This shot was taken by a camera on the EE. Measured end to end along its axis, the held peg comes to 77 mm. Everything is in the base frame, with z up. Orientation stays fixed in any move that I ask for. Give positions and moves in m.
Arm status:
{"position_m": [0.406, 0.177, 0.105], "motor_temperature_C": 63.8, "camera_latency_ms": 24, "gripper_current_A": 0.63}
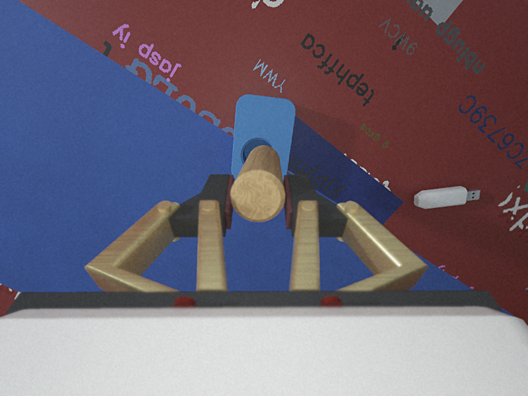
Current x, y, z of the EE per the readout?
[0.406, 0.177, 0.105]

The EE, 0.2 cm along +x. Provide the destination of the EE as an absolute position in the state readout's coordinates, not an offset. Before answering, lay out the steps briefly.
Now at [0.406, 0.177, 0.105]
Move by [0.002, 0.000, 0.000]
x: 0.406 + 0.002 = 0.408
y: 0.177 + 0.000 = 0.177
z: 0.105 + 0.000 = 0.105
So: [0.408, 0.177, 0.105]
